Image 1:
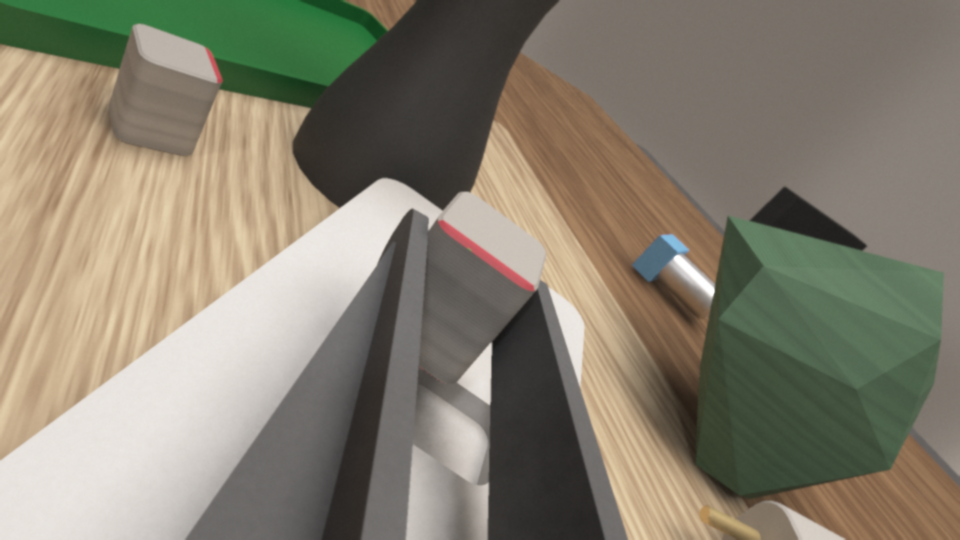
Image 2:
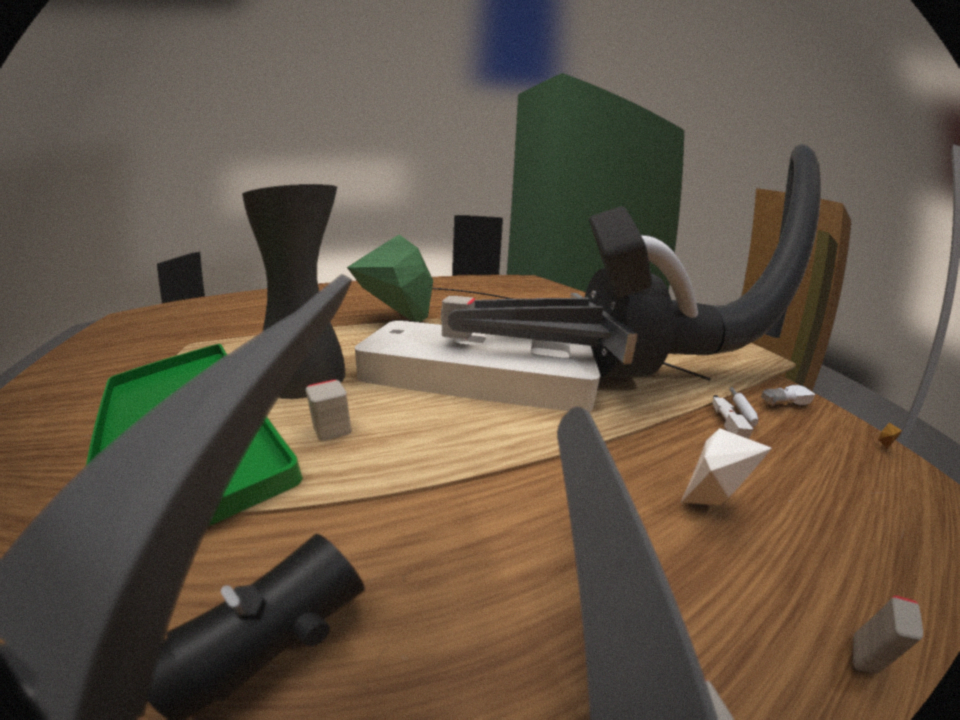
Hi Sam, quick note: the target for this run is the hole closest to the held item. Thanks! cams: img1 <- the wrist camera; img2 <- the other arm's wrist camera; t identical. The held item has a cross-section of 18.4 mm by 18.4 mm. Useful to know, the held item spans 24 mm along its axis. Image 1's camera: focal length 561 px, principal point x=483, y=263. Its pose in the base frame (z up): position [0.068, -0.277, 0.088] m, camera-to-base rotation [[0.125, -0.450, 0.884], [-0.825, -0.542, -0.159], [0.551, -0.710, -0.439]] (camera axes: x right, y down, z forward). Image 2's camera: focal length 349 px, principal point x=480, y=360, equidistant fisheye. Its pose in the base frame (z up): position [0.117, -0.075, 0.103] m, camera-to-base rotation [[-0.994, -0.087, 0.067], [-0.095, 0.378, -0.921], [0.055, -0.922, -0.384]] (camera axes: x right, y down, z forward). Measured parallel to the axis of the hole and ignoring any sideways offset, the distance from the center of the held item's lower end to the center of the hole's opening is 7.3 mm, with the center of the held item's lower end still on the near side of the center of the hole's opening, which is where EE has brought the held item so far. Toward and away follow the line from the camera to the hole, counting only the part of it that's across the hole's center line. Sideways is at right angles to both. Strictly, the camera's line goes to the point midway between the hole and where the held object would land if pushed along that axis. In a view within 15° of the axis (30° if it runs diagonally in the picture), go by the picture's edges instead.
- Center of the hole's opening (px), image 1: x=452, y=421
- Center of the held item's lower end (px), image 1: x=423, y=332
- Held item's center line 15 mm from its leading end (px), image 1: x=468, y=273
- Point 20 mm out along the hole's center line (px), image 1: x=519, y=347
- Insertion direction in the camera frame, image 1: [-0.55, 0.71, 0.44]
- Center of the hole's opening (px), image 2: x=470, y=339
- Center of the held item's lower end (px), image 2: x=457, y=334
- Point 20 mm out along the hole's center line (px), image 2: x=472, y=311
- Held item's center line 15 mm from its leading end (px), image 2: x=458, y=312
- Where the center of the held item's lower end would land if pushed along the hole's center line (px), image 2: x=457, y=344
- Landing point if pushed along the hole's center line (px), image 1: x=403, y=358
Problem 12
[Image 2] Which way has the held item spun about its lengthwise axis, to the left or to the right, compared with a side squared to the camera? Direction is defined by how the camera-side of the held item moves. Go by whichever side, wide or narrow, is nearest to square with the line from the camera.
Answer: Left
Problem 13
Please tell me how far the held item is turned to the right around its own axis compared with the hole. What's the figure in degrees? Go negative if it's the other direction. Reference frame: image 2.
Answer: -1
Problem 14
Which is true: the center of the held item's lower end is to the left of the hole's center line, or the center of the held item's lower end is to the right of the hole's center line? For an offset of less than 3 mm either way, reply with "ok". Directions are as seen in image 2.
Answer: Left
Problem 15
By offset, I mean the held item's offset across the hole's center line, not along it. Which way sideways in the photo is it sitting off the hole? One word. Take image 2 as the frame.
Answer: left
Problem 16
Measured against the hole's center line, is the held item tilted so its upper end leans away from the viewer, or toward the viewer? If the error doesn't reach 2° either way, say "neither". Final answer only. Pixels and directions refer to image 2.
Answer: neither
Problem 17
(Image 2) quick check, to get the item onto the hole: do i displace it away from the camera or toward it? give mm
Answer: away from the camera, 11.5 mm
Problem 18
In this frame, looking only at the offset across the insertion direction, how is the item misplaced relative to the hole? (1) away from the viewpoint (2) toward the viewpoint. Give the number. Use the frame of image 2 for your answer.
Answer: 2
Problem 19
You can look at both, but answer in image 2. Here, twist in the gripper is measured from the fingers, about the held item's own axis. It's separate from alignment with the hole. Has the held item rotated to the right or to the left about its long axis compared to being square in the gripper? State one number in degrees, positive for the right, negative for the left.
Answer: -15
